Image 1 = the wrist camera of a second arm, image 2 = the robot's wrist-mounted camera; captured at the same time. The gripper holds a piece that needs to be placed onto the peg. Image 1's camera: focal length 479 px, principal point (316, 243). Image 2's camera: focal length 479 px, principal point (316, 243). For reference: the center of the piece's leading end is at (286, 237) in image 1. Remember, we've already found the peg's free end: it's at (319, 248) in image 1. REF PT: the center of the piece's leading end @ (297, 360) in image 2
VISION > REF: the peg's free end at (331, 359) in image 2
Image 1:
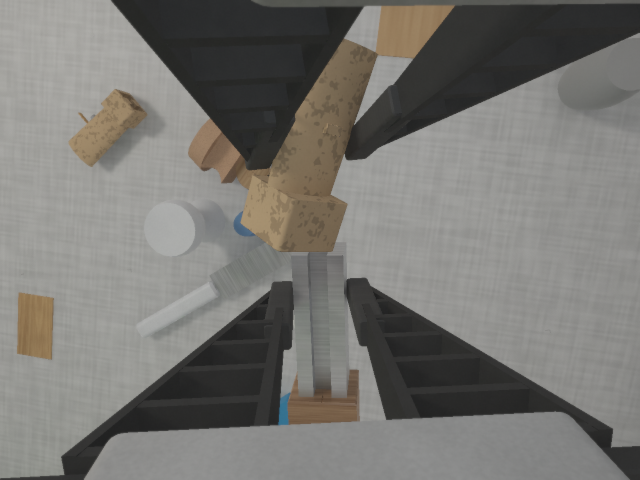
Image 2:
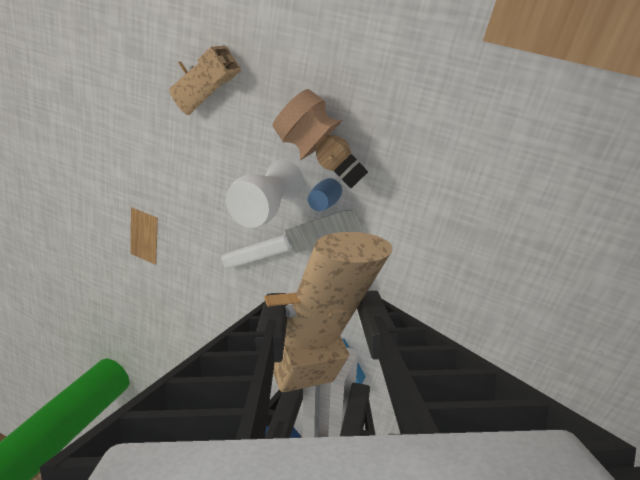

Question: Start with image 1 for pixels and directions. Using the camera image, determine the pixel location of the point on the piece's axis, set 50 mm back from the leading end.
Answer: (332, 78)
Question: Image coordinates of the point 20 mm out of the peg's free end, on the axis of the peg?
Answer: (317, 191)
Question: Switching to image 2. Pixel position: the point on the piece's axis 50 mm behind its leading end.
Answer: (343, 270)
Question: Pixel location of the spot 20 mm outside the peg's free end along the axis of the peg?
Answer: (333, 321)
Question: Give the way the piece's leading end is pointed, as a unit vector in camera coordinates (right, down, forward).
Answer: [-0.31, 0.72, 0.62]
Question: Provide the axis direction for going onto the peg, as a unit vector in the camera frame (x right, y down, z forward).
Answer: [-0.02, 0.85, 0.53]
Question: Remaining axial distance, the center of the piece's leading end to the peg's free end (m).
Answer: 0.007 m
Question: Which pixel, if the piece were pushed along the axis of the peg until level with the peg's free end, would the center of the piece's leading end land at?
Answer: (297, 374)
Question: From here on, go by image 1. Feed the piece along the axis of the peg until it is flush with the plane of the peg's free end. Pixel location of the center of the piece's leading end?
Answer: (287, 258)
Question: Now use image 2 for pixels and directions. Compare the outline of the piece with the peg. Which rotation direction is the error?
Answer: Counterclockwise
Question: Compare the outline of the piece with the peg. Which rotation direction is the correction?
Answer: Clockwise
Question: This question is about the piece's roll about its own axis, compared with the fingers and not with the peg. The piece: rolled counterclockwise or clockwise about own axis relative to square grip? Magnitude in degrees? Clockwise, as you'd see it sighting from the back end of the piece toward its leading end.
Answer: counterclockwise, 22°
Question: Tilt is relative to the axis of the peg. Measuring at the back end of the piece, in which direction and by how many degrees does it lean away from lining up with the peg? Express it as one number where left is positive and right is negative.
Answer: -17°
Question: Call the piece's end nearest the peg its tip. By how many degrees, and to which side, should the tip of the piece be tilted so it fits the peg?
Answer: 17° to the right
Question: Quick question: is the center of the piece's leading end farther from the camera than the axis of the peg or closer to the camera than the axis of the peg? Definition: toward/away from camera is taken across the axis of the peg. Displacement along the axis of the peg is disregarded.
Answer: closer
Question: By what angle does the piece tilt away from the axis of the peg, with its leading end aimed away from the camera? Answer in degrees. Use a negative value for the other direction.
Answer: 8
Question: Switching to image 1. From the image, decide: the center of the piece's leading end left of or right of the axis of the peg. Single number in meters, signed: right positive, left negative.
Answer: -0.011
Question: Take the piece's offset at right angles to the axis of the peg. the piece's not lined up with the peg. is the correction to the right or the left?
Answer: to the right
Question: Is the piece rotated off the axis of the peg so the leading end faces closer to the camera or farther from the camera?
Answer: farther
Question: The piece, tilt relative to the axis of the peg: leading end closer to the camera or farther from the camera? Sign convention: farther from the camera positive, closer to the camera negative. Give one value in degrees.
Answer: 4
